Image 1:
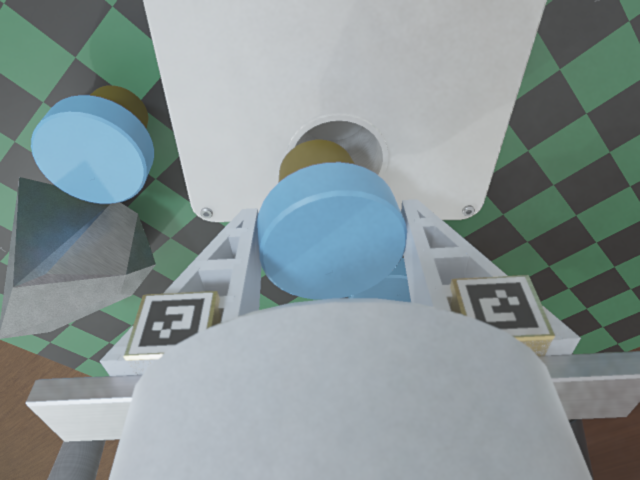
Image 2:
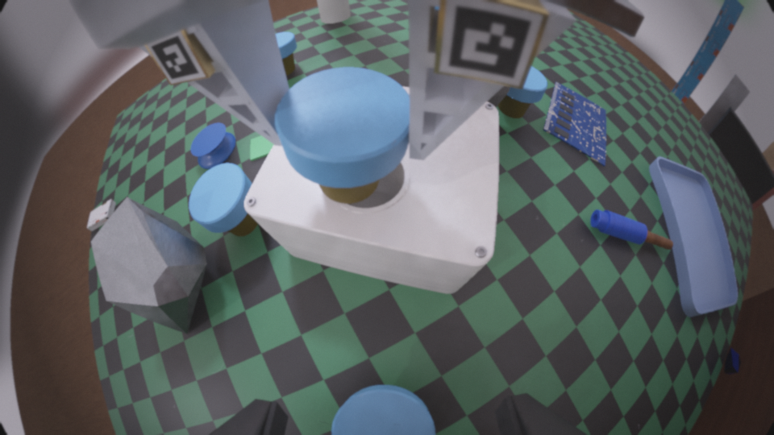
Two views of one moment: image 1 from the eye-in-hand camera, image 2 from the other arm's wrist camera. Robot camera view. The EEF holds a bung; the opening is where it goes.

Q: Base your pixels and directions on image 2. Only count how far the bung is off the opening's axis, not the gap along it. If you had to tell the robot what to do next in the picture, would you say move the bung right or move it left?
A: I'd say move it right.
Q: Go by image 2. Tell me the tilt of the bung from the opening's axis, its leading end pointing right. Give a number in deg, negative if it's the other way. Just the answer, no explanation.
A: -6
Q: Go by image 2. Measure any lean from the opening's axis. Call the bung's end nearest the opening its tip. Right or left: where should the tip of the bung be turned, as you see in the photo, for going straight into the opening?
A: right
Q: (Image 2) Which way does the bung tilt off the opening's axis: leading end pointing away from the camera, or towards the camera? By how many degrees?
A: 3 deg away
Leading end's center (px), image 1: [316, 172]
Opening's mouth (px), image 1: [337, 161]
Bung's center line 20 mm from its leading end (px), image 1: [324, 208]
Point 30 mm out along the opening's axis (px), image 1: [341, 219]
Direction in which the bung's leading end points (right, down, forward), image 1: [-0.14, -0.68, 0.72]
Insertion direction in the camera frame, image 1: [-0.02, -0.69, 0.73]
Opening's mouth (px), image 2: [367, 175]
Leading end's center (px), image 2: [348, 176]
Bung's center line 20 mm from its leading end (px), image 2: [346, 145]
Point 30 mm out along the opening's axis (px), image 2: [358, 124]
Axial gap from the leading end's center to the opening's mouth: 0.16 cm
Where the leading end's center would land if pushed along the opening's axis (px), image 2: [349, 178]
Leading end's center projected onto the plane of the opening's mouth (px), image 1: [316, 169]
